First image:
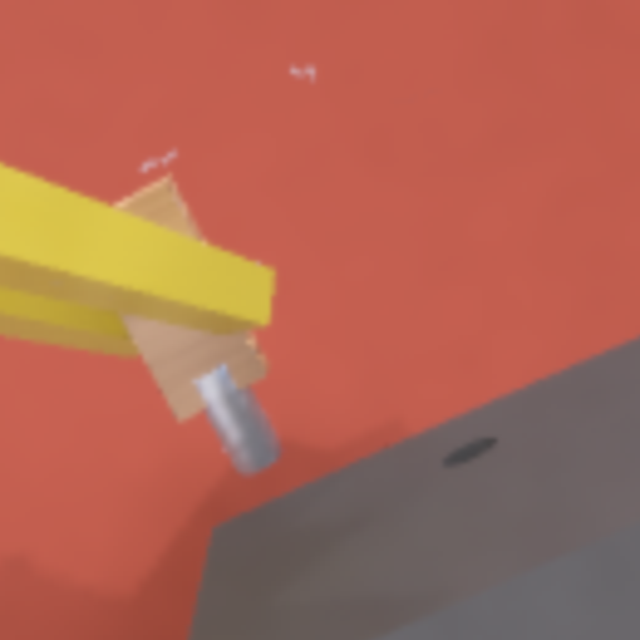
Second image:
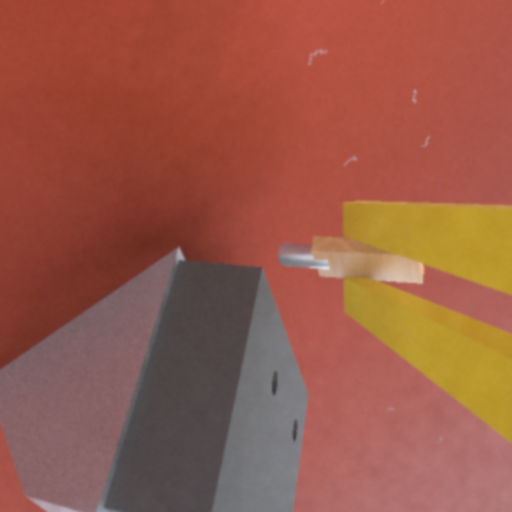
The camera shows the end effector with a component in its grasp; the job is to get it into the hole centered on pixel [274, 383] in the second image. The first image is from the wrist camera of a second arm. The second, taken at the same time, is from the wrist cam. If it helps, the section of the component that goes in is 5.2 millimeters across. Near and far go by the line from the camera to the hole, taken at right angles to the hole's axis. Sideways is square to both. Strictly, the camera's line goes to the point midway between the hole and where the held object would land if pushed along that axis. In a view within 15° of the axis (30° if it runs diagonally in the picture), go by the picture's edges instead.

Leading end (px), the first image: [262, 463]
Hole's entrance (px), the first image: [469, 451]
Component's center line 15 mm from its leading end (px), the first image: [192, 334]
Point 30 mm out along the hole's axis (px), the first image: [337, 151]
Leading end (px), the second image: [281, 254]
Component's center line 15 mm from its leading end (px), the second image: [348, 258]
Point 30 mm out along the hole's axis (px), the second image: [414, 406]
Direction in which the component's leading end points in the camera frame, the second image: [-0.88, 0.04, 0.47]
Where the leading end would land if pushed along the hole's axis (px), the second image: [273, 253]
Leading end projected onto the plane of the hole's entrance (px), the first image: [270, 480]
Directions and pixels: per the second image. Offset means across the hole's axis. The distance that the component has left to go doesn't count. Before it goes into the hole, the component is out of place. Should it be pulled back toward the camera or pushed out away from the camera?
Pushed out
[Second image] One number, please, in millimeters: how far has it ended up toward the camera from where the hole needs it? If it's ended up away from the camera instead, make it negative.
+9.3 mm
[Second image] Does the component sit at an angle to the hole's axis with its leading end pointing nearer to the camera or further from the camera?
Further
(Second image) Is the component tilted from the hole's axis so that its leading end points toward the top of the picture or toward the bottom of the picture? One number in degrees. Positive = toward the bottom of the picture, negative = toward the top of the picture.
1
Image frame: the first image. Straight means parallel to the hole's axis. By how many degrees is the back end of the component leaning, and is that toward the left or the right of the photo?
3°, toward the left.
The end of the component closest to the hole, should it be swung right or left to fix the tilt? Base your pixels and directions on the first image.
It should be swung left.
